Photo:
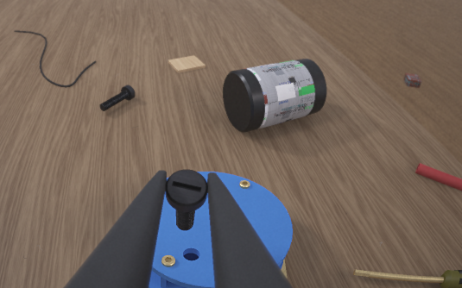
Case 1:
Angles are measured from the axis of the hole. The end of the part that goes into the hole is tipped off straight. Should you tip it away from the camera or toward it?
toward

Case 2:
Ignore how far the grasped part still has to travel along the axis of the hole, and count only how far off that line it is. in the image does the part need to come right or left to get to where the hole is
right

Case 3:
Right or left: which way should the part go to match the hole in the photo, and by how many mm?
Right, 4.3 mm

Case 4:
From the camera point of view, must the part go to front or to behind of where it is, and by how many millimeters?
To behind, 3.7 mm

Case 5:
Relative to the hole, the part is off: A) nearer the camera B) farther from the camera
A

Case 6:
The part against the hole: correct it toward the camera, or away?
away
